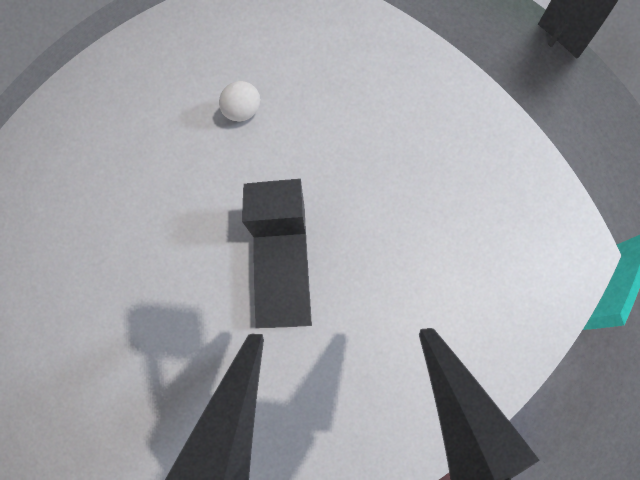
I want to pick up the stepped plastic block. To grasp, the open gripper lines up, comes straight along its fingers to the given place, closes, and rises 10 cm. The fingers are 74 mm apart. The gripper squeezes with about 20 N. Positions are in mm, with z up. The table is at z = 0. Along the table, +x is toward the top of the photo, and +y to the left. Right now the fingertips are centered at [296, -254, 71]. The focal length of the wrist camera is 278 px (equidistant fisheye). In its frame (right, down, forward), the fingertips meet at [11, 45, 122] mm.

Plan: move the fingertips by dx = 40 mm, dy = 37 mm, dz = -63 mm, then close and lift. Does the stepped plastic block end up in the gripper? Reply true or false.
true

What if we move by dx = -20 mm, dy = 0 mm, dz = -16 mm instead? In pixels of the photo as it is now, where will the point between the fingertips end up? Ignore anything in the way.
[340, 374]

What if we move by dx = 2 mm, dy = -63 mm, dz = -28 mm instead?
[443, 324]

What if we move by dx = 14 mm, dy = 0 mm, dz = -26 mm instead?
[339, 309]

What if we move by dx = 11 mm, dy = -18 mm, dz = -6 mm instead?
[378, 313]

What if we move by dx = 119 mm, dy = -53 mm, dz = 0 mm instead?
[421, 129]

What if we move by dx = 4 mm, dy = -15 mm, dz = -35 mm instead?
[364, 327]

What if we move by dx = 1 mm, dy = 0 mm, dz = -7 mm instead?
[341, 334]
